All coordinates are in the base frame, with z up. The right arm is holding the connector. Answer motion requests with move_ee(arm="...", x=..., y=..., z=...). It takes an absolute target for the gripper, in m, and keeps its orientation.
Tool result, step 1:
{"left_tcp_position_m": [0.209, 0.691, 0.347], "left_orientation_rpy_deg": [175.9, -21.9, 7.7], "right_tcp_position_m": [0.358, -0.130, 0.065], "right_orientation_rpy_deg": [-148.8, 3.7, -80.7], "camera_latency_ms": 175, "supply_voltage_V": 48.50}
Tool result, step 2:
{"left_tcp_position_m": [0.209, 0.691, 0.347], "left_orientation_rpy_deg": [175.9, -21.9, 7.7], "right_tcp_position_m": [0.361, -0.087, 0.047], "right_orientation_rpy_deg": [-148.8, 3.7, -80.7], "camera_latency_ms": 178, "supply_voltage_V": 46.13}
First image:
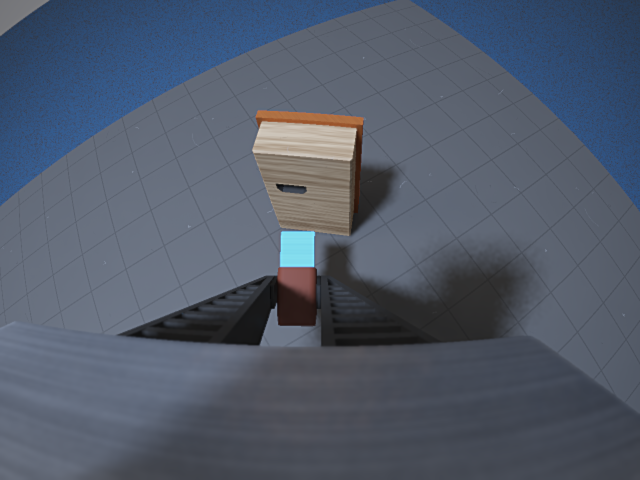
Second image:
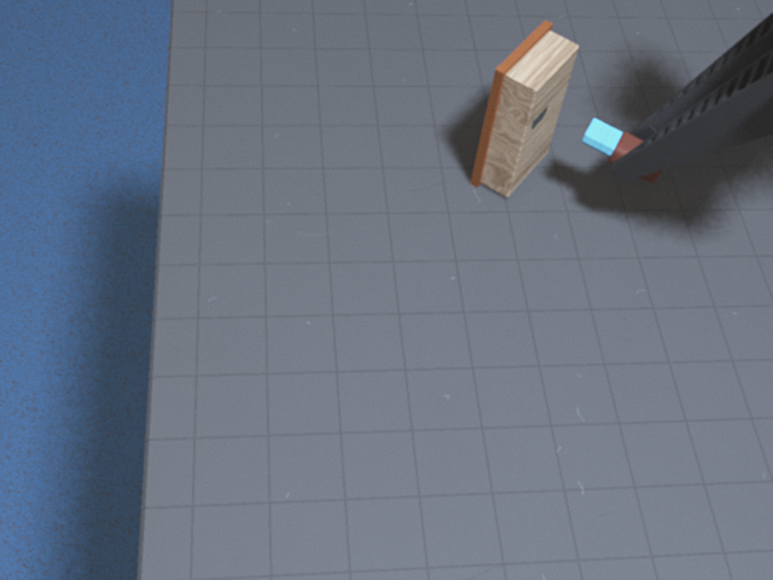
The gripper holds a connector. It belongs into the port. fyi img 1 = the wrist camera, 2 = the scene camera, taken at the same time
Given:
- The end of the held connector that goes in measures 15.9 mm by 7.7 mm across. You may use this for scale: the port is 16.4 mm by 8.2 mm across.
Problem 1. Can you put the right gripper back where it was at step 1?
move_ee(arm="right", x=0.358, y=-0.130, z=0.065)

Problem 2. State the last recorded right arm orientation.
[-148.8, 3.7, -80.7]

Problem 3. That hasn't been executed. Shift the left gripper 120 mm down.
move_ee(arm="left", x=0.209, y=0.691, z=0.227)
